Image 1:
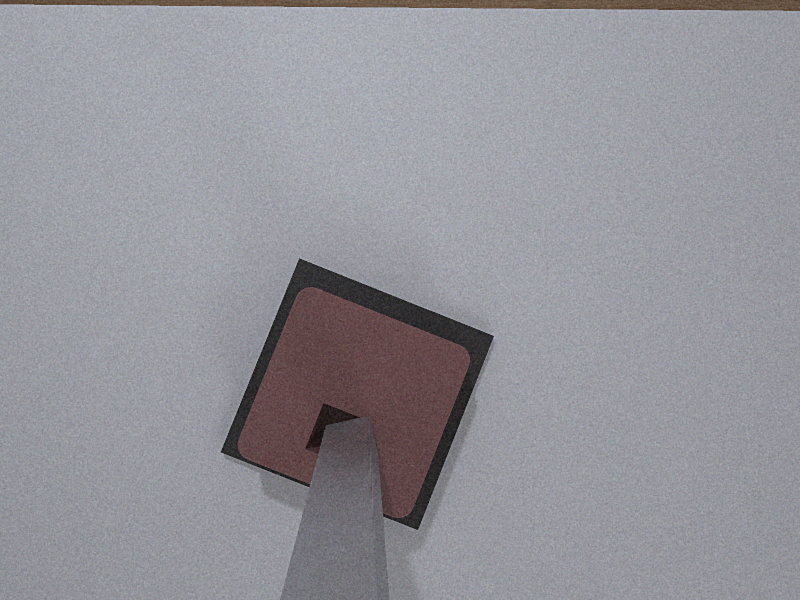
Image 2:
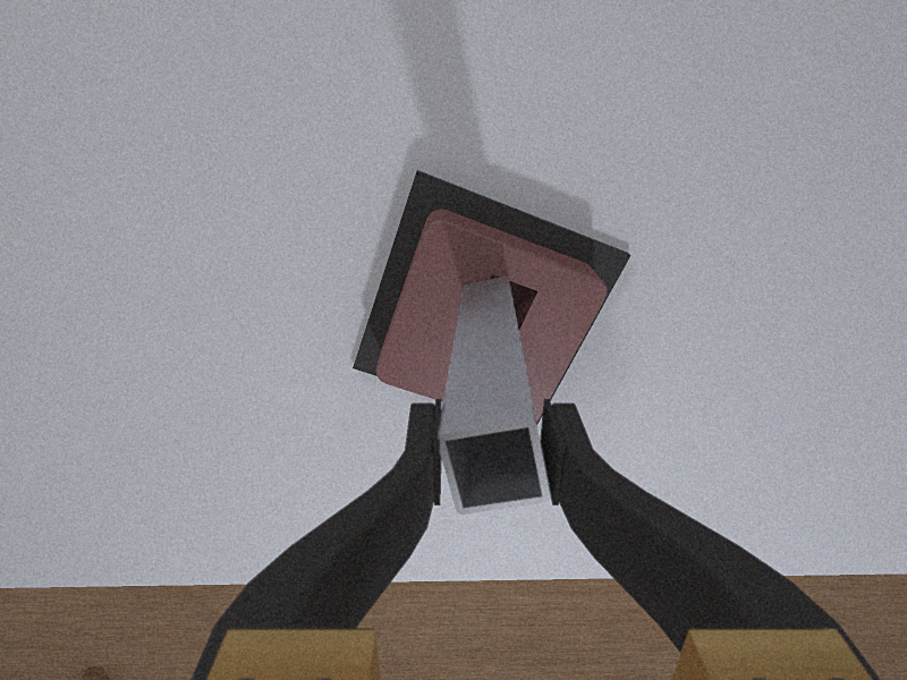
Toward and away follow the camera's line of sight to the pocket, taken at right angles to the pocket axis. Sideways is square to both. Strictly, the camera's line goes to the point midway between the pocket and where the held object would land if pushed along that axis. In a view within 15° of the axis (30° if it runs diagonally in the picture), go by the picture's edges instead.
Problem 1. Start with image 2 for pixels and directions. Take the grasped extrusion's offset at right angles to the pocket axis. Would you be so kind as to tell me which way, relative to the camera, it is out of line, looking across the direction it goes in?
Toward the camera

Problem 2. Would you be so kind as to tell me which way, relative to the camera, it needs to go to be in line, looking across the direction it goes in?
Away from the camera

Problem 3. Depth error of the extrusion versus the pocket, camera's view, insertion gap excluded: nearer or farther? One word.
nearer

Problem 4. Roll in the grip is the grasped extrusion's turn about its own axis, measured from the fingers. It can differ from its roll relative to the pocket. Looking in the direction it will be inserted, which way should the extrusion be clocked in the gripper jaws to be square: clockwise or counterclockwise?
Clockwise

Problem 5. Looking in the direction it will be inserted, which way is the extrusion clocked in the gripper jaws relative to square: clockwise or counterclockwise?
Counterclockwise

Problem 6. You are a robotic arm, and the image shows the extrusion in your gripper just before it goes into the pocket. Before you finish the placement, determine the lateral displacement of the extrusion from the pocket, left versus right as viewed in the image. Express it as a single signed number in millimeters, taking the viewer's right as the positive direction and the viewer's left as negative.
-6.2 mm

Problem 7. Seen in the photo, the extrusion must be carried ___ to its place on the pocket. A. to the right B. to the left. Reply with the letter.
A

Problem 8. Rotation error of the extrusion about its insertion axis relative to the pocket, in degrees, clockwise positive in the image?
-34

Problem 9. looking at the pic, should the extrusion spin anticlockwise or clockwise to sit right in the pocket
clockwise

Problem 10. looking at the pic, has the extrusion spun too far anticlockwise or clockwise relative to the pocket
anticlockwise

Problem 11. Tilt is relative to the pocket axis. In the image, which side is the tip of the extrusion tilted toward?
Right

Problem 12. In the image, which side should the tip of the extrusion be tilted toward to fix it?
Left

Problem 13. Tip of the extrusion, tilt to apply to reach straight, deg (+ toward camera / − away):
6°

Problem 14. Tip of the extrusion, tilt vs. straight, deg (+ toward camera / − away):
-6°
